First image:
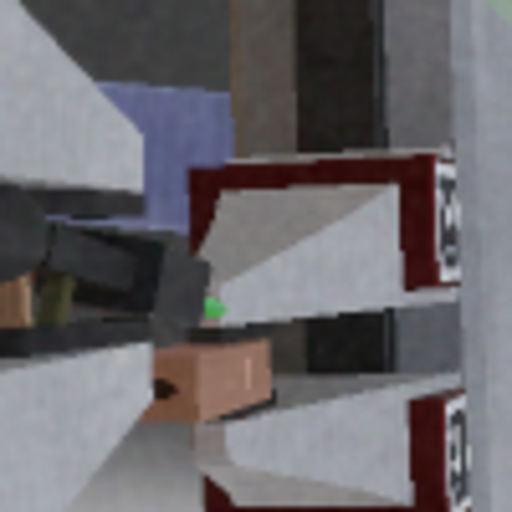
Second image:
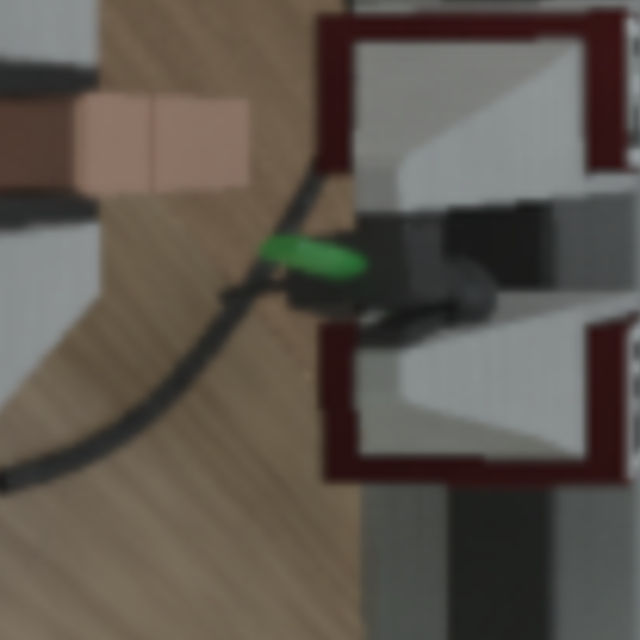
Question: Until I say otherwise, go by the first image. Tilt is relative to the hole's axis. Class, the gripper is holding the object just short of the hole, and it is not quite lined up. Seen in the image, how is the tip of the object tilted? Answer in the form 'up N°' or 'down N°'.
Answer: down 9°
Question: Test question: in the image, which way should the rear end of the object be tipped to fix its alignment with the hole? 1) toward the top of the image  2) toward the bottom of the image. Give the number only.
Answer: 2
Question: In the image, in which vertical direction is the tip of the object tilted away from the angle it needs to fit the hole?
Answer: Down
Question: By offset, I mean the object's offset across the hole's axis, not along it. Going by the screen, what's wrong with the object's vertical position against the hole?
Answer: It's high
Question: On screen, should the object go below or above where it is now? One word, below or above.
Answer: below
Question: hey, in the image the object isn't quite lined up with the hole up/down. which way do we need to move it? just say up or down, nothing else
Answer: down
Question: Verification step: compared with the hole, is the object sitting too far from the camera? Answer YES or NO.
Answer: NO
